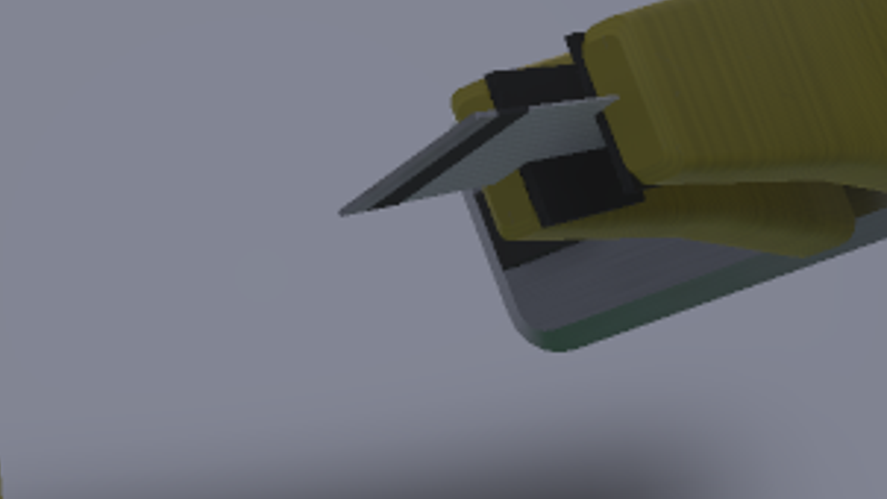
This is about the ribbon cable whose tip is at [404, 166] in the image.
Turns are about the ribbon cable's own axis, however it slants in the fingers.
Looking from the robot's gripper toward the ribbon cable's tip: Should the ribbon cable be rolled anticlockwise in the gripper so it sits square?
yes
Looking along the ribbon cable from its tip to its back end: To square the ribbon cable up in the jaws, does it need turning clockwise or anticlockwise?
clockwise
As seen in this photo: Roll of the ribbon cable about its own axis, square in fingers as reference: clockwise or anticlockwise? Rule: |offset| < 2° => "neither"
anticlockwise
